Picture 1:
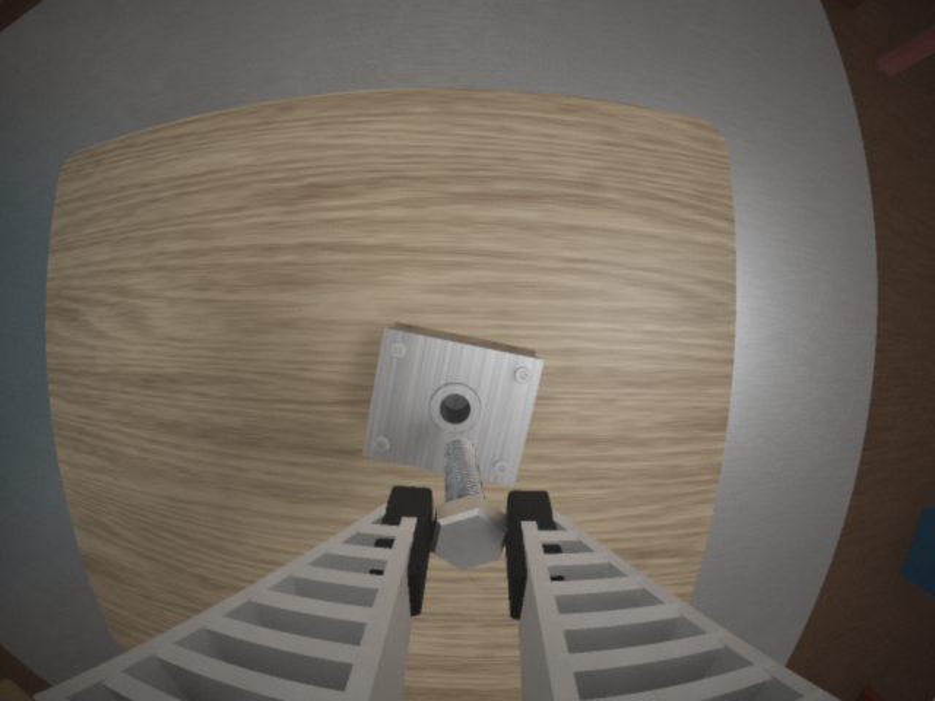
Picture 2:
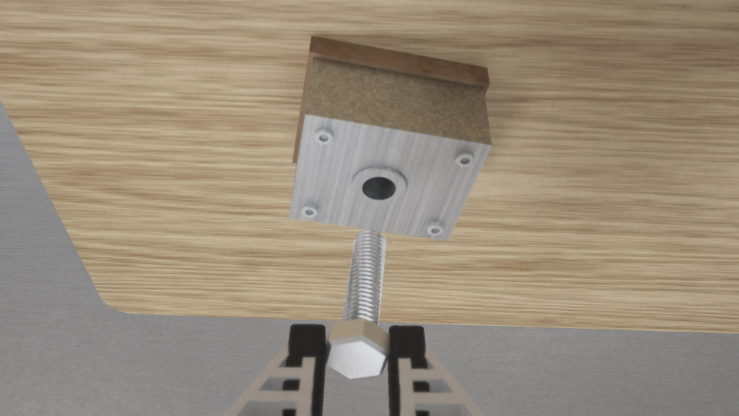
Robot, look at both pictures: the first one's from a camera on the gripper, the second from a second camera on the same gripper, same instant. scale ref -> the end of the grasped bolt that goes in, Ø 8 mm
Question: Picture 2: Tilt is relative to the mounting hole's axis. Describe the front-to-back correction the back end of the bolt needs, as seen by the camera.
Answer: Leaning away from the camera
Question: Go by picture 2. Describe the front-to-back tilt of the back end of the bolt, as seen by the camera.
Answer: Leaning toward the camera
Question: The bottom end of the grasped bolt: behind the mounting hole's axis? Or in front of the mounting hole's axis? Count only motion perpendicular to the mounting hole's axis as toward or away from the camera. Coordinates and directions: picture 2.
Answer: In front
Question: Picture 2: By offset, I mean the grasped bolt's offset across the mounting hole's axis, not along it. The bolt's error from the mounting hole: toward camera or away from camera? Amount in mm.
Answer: Toward camera, 6 mm.
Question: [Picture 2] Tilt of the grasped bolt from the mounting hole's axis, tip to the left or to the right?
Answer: Right
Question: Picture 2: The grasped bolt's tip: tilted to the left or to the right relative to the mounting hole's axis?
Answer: Right
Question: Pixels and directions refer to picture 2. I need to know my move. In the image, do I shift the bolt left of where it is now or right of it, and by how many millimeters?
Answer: Right of it, 2 mm
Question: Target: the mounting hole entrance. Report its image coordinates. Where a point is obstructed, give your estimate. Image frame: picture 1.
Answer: [455, 409]
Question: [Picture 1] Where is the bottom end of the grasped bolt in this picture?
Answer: [460, 451]
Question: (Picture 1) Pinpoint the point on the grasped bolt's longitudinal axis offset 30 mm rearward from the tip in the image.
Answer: [467, 523]
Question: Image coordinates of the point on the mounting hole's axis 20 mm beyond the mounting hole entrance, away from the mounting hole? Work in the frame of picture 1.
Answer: [453, 425]
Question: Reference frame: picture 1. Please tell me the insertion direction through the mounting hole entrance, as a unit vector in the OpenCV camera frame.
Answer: [0.00, -0.07, 1.00]
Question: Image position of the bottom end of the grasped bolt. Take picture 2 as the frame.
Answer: [370, 240]
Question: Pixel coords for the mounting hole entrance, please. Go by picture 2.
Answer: [378, 188]
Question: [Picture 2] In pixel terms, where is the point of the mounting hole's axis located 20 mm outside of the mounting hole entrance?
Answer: [377, 246]
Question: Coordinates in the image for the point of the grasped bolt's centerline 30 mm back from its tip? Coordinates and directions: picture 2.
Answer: [358, 337]
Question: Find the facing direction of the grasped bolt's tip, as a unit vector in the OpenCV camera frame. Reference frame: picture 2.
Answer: [0.08, -0.63, 0.77]
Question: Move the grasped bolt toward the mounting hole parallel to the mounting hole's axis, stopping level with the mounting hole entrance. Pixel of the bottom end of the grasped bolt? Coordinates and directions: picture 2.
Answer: [372, 173]
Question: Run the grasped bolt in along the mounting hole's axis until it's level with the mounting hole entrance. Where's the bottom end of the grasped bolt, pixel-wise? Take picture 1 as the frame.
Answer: [461, 427]
